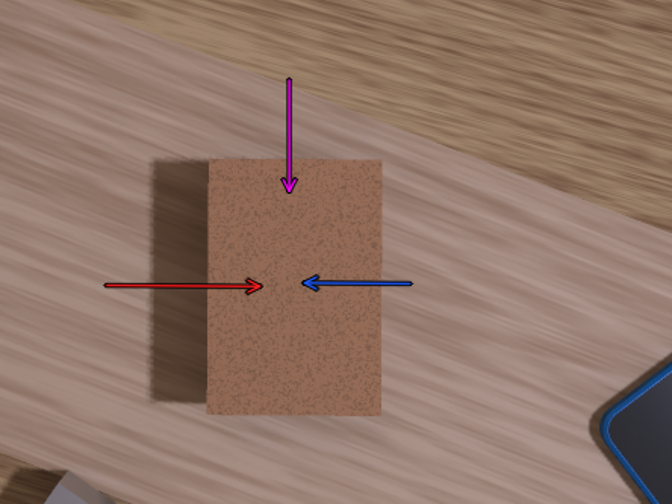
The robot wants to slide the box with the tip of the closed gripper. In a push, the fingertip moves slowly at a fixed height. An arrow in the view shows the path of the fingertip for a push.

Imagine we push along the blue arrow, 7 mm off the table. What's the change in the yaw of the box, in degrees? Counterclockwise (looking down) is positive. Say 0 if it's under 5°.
0

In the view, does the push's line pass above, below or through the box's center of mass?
Through it

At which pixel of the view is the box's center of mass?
(292, 285)

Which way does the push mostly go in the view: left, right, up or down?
left

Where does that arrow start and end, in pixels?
From (410, 283) to (304, 282)
